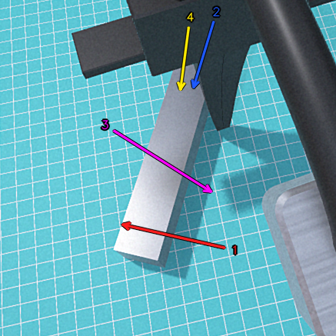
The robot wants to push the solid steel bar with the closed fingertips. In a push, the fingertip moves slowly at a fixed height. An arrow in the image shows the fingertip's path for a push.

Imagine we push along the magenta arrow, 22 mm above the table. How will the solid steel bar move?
It slides, and turns counterclockwise by about 35° (seen from above).
